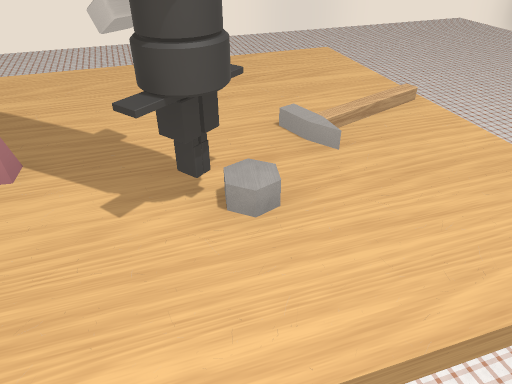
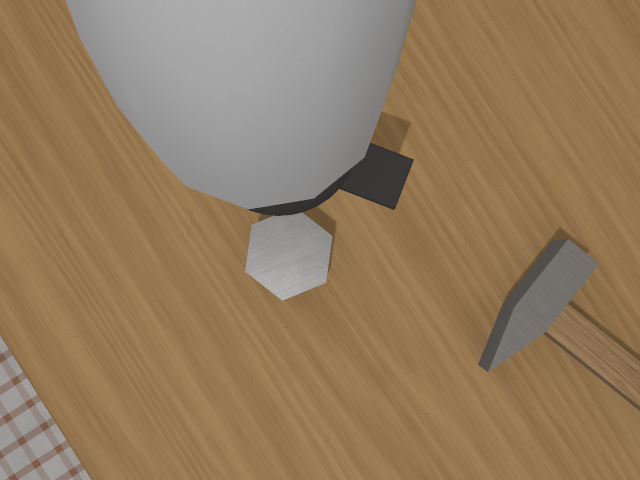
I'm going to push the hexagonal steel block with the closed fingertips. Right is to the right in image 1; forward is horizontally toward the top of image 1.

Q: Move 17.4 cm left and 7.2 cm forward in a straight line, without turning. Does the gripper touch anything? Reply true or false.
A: false
